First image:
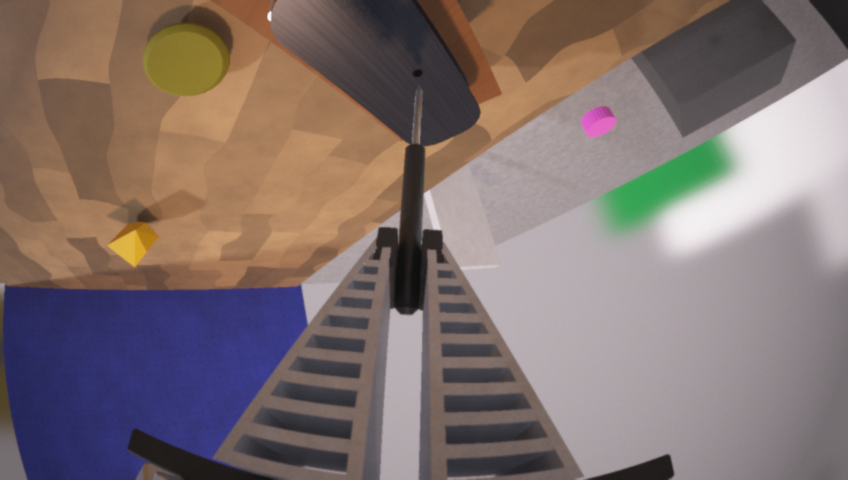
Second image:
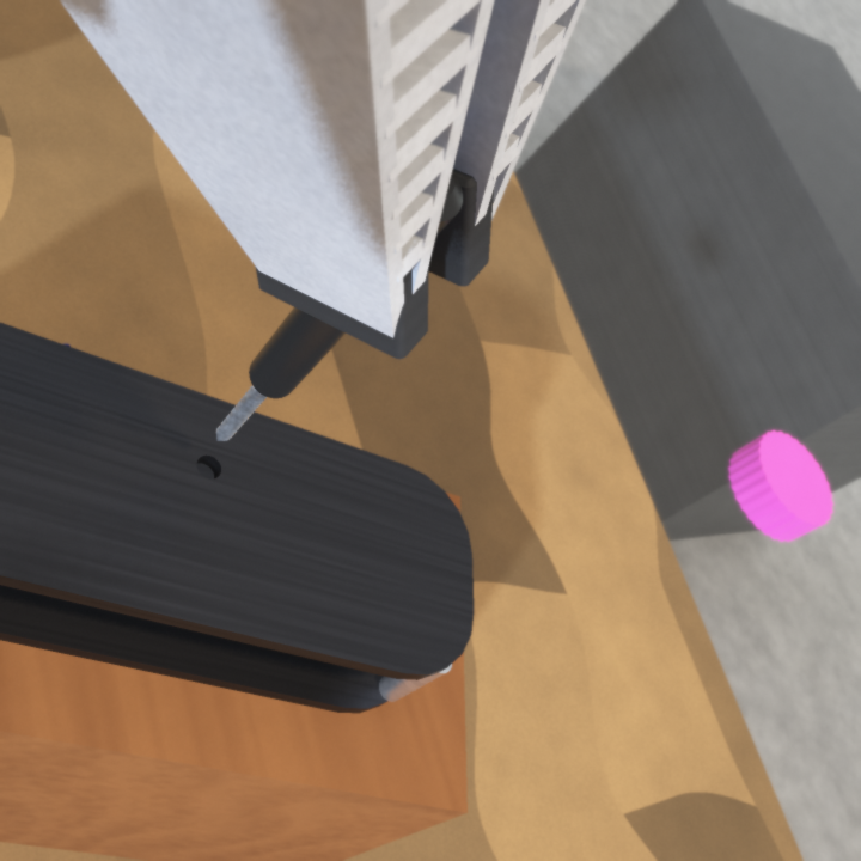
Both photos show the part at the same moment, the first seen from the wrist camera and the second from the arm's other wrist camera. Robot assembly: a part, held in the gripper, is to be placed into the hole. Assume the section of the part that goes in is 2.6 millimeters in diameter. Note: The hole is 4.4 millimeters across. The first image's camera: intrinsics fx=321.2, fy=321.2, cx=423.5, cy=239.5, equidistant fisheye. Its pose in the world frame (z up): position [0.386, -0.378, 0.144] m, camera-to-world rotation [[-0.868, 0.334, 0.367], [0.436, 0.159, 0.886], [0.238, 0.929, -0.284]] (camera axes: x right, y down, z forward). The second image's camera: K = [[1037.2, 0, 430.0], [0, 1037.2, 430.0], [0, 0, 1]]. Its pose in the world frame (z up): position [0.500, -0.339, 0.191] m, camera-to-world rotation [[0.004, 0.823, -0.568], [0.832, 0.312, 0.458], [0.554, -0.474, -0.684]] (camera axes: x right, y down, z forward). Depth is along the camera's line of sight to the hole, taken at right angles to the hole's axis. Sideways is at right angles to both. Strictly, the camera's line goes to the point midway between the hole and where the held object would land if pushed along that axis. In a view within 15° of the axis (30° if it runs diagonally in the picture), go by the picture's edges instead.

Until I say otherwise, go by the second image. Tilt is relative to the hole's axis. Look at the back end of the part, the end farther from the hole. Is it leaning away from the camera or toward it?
Toward it
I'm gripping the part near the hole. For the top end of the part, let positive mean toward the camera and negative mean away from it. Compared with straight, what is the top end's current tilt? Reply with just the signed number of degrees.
16
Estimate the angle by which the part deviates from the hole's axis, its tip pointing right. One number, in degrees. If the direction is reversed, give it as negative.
0
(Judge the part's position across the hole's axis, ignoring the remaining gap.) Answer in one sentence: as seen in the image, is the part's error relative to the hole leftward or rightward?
Its error is leftward.
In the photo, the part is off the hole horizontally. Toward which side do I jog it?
The right side
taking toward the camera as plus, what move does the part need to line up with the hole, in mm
-1 mm
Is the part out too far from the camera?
No
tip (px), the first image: (419, 85)
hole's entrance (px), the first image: (417, 73)
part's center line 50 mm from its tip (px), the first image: (411, 207)
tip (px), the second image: (218, 440)
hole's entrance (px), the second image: (209, 467)
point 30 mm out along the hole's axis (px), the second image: (293, 373)
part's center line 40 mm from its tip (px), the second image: (297, 346)
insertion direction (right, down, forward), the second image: [-0.55, 0.47, 0.68]
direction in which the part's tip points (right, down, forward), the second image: [-0.42, 0.30, 0.86]
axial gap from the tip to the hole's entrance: 8 mm
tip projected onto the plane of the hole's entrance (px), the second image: (196, 464)
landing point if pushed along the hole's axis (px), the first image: (414, 70)
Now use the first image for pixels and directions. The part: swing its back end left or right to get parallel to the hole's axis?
right
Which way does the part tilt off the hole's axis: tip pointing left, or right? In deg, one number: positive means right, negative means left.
15
